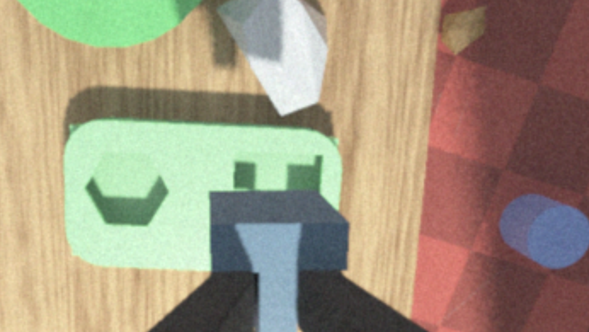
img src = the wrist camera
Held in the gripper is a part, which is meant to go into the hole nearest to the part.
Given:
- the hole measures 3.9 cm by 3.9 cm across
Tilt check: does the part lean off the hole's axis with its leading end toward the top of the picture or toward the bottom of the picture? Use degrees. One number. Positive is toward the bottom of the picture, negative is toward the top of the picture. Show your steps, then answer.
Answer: Leading end at [262, 242]
30 mm back along its center line: [272, 270]
If it were straight, that would be at [267, 270]
The difference has a component of 0.1 px toward the bottom of the picture
At about 3.47 px/mm, that's 0.1 / 3.47 = 0.0 mm
Its tail end leans asin(0.0 / 30) = 0° that way
So: 0
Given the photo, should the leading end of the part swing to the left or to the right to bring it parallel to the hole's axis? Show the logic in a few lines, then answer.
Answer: Leading end at [262, 242]
30 mm back along its center line: [272, 270]
If it were straight, that would be at [267, 270]
The difference has a component of 4.3 px to the right
At about 3.62 px/mm, that's 4.3 / 3.62 = 1.2 mm
Its tail end leans asin(1.2 / 30) = 2° that way, so its leading end points to the left
So: right
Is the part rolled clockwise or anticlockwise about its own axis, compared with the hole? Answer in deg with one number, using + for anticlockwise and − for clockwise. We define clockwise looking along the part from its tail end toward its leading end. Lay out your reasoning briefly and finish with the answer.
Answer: Across its leading end, its midline runs from [209, 243] to [315, 241]
Matched to the hole, that would run from [209, 240] to [315, 244]
So it's rolled about 3° anticlockwise
So: 3
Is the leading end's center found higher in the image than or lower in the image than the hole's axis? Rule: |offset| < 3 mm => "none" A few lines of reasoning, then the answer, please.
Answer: Leading end at [262, 242], hole at [276, 196]
Gap along the axis ≈ 79.5 mm
Pushed straight in, it lands at [254, 197]
Its miss has a component of 0.3 px toward the bottom of the picture
Scale that way ≈ 2.22 px/mm
Offset = 0.3 / 2.22 = 0.1 mm
So: none
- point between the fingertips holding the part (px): [271, 268]
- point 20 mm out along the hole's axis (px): [279, 205]
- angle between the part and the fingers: 3 deg
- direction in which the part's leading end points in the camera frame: [-0.05, -0.25, 0.97]
